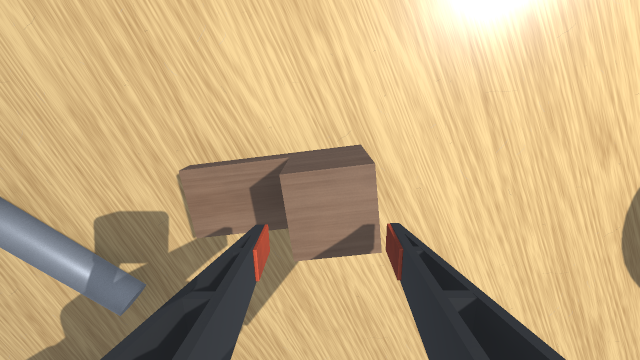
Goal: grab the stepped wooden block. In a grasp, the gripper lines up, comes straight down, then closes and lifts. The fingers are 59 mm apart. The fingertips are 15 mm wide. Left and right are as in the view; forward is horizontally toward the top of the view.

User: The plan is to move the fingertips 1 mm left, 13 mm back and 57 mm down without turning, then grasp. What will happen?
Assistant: A finger hits the stepped wooden block on the way in.

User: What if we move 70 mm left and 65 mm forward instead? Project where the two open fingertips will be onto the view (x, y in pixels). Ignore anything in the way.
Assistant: [107, 105] and [237, 103]

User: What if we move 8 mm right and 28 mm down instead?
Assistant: [290, 216] and [389, 215]

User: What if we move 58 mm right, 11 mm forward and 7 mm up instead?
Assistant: [387, 224] and [514, 223]

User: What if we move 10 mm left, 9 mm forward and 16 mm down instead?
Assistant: [255, 209] and [362, 208]
